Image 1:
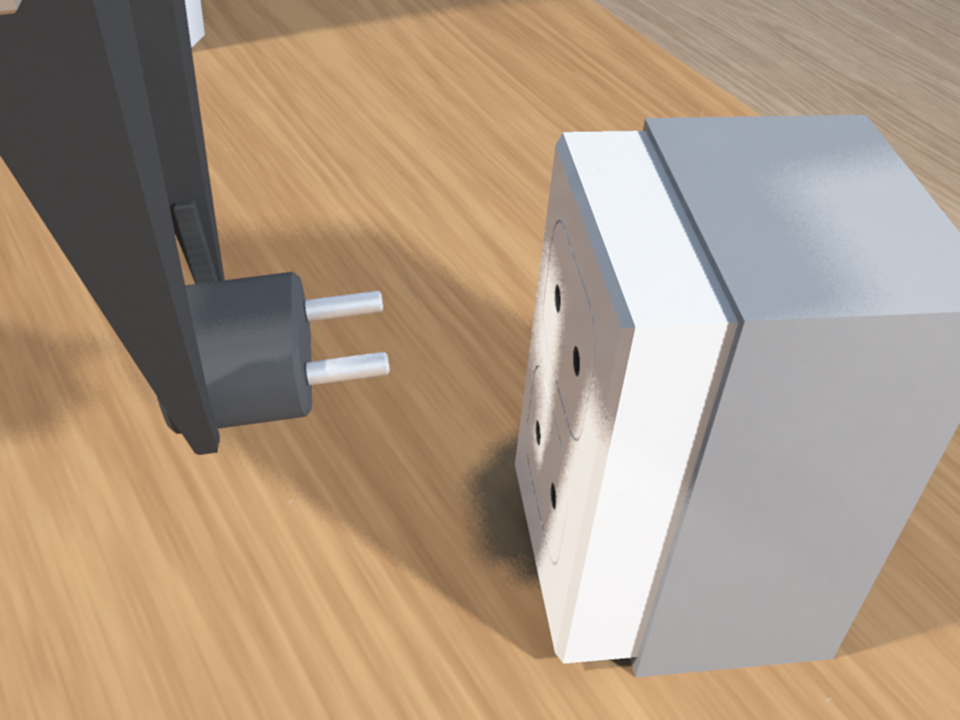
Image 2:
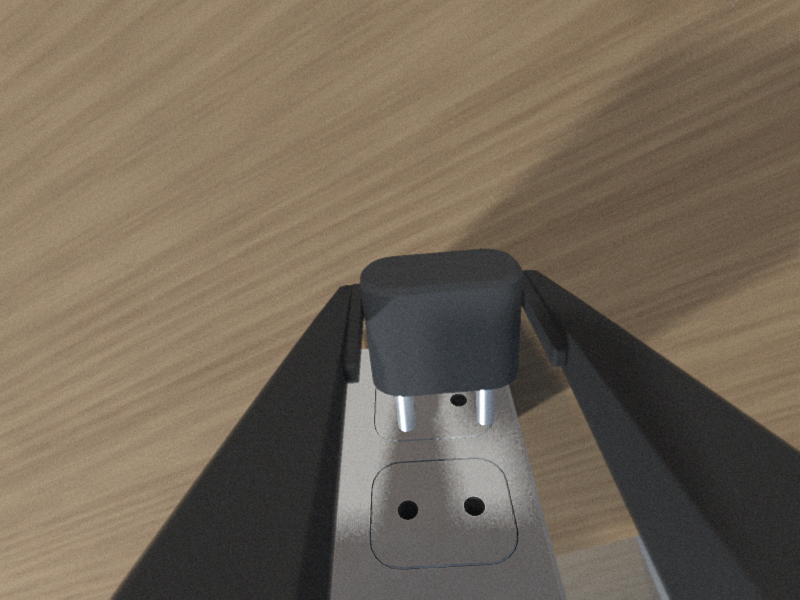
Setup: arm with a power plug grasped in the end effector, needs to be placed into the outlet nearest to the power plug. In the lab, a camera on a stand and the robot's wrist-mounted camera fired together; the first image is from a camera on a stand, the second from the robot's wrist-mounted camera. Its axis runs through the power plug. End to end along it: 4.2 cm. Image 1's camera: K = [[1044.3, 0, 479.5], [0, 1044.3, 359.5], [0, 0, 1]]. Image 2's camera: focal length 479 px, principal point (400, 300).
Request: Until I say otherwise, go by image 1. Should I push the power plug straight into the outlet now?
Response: No. Swing the power plug's tail end 5° toward the top of the picture and 5° to the near side, pivoting on its tip. Move the power plug 0.11 cm toward the bottom of the picture and 0.23 cm to the near side. Then push it straight in.
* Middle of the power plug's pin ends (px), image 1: (385, 330)
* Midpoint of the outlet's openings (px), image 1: (566, 328)
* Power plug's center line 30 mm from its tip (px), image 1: (231, 351)
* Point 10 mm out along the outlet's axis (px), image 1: (517, 331)
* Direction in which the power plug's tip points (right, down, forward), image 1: [0.99, -0.13, 0.06]
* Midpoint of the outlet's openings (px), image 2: (441, 508)
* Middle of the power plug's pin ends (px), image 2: (446, 423)
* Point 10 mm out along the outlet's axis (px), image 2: (439, 487)
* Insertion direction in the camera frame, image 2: [0.08, 0.81, 0.58]
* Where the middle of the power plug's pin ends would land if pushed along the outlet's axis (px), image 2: (449, 505)
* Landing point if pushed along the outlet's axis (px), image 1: (563, 323)
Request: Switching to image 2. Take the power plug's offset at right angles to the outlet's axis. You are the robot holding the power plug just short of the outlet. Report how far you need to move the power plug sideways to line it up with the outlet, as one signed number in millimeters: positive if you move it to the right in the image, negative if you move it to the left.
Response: -2.4 mm
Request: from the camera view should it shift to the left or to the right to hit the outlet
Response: to the left
